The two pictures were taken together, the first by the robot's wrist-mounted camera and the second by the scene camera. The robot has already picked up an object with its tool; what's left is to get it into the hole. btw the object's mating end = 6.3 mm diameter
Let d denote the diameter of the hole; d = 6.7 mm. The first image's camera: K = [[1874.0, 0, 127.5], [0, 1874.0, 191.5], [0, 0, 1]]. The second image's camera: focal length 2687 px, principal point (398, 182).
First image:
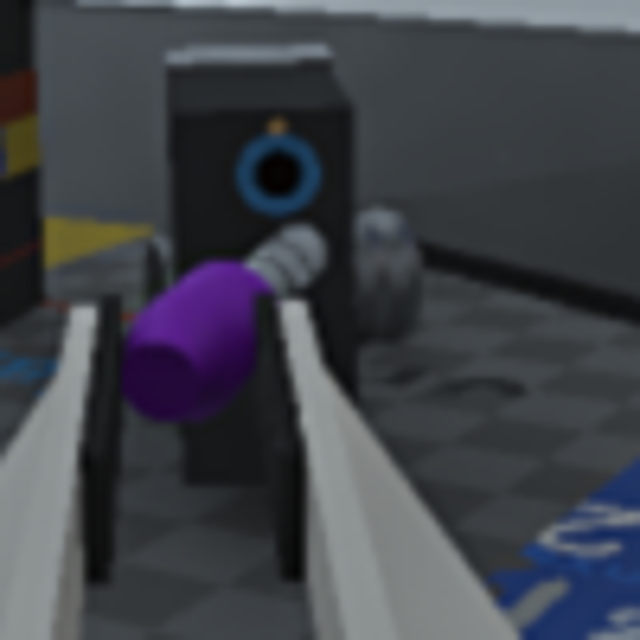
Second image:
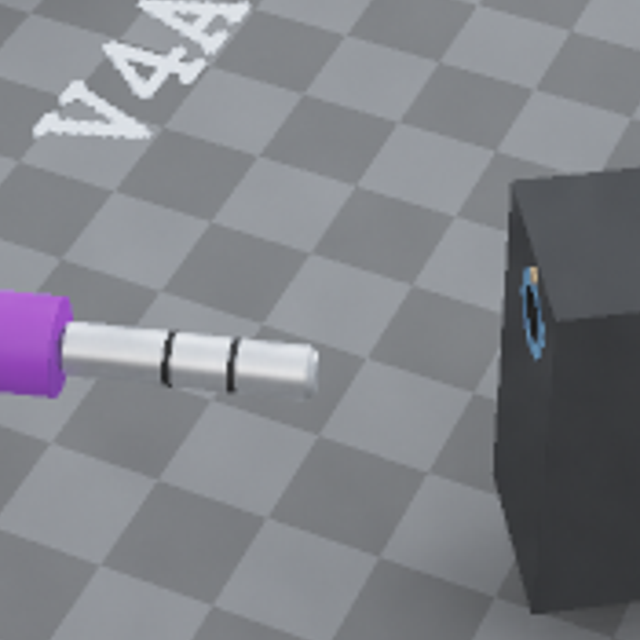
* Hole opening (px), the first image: (278, 174)
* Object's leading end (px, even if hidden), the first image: (301, 250)
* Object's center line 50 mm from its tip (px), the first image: (166, 374)
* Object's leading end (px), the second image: (317, 374)
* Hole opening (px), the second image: (532, 314)
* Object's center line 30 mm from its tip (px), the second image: (60, 347)
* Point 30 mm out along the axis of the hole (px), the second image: (273, 343)
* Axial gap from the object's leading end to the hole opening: 25 mm
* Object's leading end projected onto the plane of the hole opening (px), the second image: (532, 349)
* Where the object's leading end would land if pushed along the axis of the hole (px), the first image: (288, 208)
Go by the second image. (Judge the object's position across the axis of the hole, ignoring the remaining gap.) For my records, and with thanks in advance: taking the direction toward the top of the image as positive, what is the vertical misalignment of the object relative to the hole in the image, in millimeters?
-4 mm
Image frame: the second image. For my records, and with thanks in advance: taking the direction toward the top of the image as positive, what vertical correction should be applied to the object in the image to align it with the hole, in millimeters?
+4 mm
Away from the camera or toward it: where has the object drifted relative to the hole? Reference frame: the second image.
Away from it
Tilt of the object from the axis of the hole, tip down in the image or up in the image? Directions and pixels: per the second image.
Down
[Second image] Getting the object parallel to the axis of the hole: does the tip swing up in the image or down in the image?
Up
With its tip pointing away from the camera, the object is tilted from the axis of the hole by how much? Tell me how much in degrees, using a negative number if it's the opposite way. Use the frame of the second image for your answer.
-13
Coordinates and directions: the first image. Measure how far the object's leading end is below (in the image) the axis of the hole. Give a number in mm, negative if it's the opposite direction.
4
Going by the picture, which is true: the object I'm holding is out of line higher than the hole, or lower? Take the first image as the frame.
lower
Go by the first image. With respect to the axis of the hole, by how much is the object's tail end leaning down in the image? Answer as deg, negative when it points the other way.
1
